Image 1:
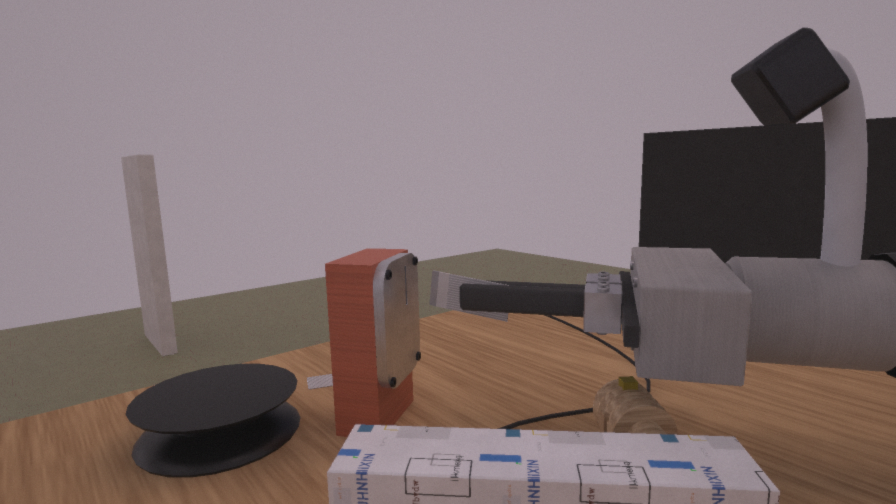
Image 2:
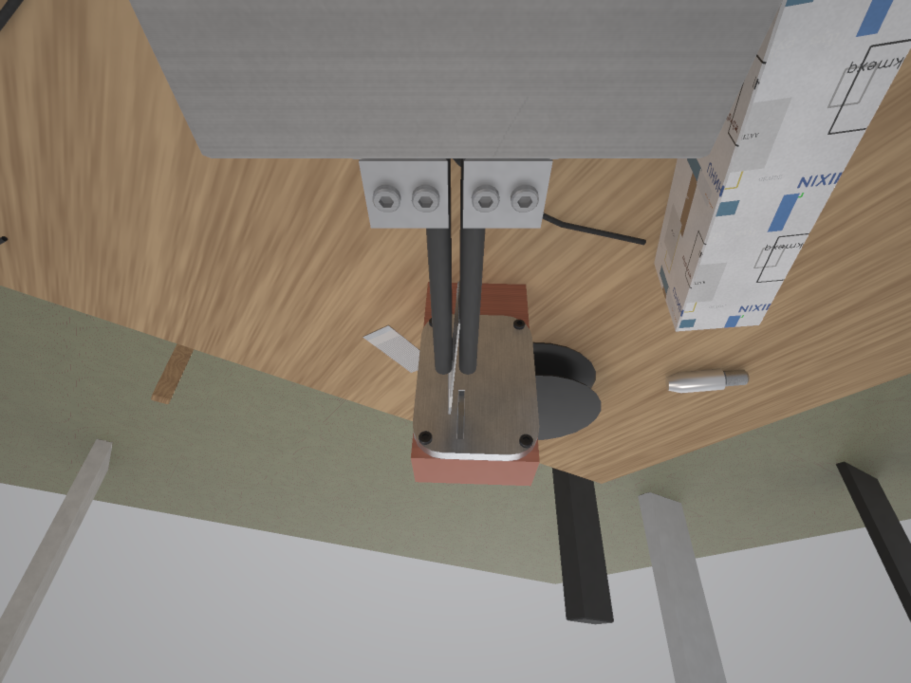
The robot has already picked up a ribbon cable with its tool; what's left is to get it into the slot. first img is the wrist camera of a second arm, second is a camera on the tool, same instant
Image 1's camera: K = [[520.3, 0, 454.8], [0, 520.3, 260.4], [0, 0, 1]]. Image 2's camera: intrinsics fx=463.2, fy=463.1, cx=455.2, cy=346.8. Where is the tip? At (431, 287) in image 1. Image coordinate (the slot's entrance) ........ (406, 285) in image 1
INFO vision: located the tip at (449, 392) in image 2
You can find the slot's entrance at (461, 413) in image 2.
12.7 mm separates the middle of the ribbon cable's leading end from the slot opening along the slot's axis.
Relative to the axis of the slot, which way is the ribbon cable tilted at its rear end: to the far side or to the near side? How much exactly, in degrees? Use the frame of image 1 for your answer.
Near side, 2.0°
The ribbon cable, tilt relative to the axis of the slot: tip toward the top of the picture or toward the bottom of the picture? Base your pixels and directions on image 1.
Up
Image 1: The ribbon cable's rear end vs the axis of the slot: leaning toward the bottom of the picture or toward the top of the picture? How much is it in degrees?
Down, 8.4°
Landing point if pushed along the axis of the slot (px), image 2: (449, 409)
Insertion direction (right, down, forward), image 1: [-0.96, -0.03, 0.27]
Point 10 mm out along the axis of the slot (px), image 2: (461, 400)
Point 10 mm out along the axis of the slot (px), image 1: (423, 286)
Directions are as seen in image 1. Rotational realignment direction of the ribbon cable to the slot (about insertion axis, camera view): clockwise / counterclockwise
clockwise
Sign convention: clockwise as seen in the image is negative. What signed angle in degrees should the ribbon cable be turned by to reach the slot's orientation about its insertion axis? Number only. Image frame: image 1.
-2.0
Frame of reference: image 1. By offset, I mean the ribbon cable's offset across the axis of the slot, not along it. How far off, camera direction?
5 mm too far from the camera.
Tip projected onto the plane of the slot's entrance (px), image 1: (409, 286)
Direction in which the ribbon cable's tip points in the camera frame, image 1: [-0.93, -0.17, 0.31]
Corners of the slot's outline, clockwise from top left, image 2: (459, 390), (464, 390), (463, 438), (457, 438)
